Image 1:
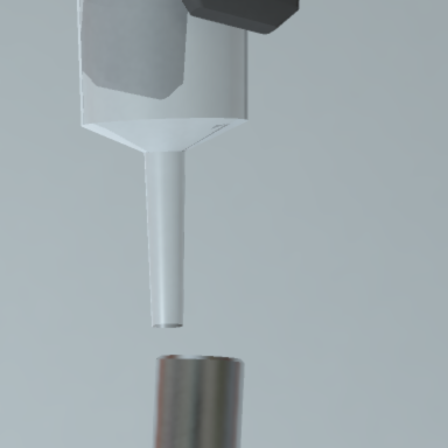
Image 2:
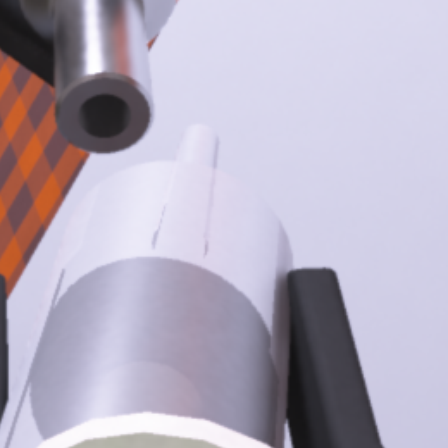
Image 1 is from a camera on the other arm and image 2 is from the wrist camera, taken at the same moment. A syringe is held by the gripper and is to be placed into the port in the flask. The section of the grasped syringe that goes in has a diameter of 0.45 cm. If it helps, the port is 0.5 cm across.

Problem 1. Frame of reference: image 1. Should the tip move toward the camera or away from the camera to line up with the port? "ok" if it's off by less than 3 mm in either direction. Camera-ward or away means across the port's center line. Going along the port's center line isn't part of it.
toward
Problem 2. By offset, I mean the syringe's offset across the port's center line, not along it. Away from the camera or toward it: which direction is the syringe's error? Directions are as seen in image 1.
Away from the camera.
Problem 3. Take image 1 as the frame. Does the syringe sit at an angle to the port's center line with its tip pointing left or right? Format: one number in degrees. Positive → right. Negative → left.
3
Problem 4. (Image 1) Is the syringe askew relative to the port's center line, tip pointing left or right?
right
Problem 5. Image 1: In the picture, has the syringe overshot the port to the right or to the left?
It has overshot to the left.
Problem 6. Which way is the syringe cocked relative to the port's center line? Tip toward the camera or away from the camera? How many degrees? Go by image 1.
13 deg away
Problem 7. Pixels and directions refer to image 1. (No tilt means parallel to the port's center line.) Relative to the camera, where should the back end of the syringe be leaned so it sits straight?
Away from the camera
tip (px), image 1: (167, 325)
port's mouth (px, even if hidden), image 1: (200, 357)
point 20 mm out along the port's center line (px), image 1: (209, 169)
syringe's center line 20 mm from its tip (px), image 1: (164, 144)
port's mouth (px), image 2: (104, 116)
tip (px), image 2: (199, 141)
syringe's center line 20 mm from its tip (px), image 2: (178, 249)
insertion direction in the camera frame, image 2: [0.04, -0.55, 0.83]
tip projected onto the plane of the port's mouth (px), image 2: (196, 118)
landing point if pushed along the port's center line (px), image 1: (165, 360)
